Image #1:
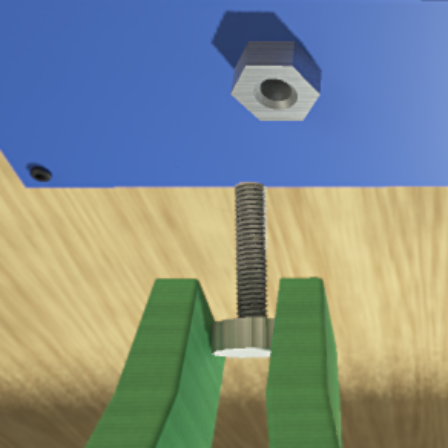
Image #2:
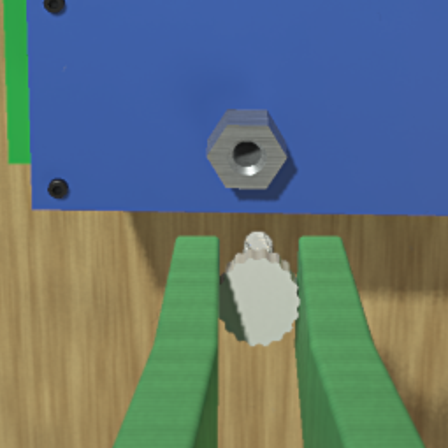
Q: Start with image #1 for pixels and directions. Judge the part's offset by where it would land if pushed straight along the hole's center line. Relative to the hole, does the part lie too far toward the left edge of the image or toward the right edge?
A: It lies too far toward the left edge.
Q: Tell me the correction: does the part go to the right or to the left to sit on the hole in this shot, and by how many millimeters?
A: To the right, 2 millimeters
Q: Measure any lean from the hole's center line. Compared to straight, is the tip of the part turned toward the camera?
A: Yes
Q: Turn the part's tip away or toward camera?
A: away
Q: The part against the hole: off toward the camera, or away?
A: toward the camera
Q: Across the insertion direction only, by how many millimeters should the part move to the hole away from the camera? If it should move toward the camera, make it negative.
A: +2 mm
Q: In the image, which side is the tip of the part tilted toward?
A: Left
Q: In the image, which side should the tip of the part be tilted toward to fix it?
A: Right
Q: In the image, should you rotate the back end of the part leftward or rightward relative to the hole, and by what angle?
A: Leftward, 7°
